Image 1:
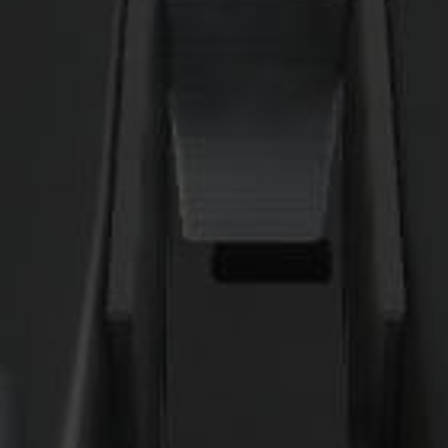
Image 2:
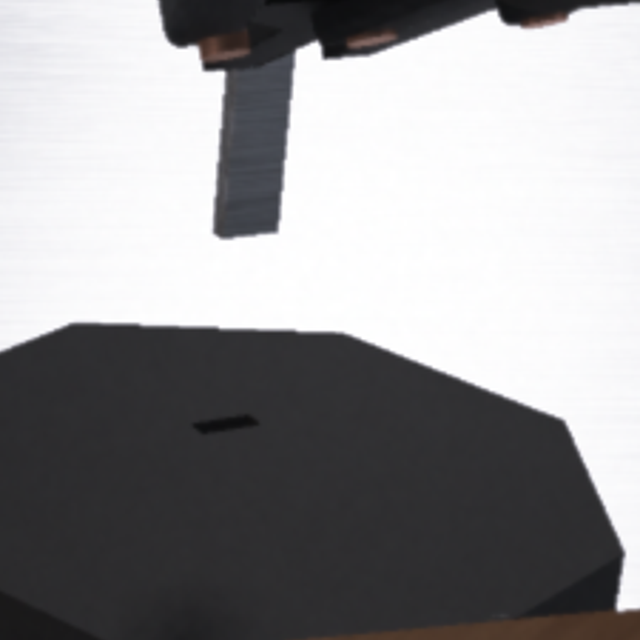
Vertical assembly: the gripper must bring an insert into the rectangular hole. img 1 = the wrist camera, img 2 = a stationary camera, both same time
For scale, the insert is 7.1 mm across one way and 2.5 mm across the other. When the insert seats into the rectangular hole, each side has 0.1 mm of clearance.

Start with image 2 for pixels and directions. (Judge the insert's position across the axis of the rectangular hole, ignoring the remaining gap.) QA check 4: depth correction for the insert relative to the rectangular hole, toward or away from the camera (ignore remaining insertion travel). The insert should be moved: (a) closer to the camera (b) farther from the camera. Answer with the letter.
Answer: b
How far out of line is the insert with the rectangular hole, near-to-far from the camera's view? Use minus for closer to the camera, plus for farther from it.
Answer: -2.7 mm
